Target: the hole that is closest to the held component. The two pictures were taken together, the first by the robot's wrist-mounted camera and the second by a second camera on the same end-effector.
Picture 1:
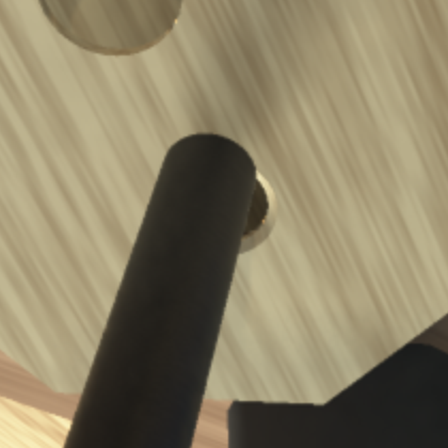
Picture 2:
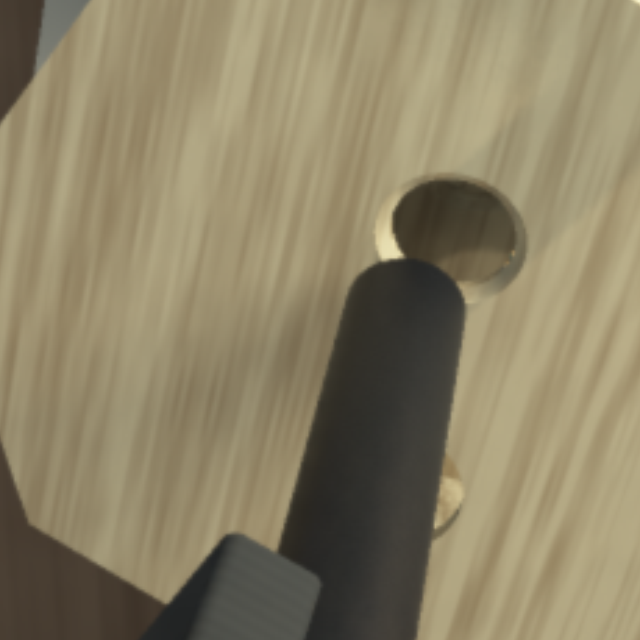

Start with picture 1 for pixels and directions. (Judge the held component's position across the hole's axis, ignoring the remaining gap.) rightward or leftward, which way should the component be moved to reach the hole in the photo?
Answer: rightward
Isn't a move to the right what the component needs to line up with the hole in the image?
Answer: Yes
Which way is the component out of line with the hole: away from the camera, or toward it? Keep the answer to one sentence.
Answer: It is out of line toward the camera.
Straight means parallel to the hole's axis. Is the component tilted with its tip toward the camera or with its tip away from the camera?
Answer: It's tilted 5° with its tip toward the camera.
